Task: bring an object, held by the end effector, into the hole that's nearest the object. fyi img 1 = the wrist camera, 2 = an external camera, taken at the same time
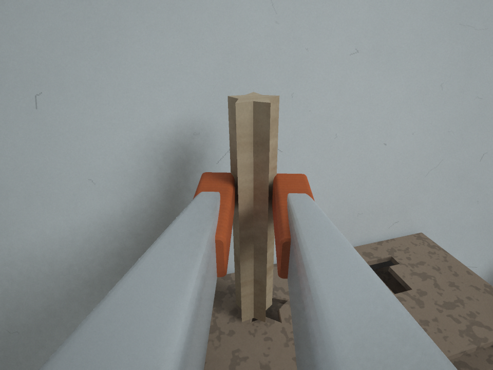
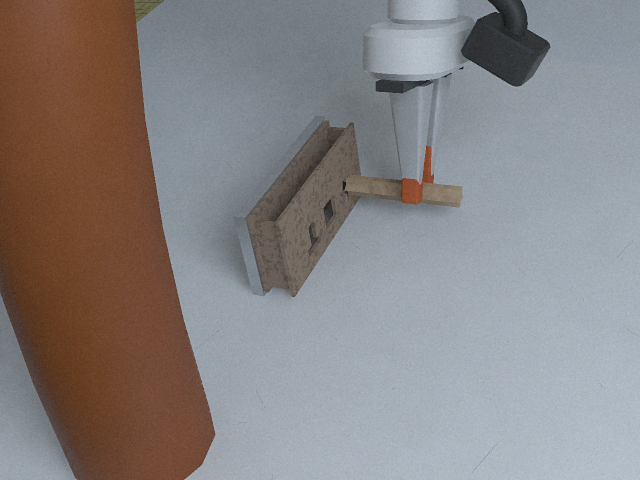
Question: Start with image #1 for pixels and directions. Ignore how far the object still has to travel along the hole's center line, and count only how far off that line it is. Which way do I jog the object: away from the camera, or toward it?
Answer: away
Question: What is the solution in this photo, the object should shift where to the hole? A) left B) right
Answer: B
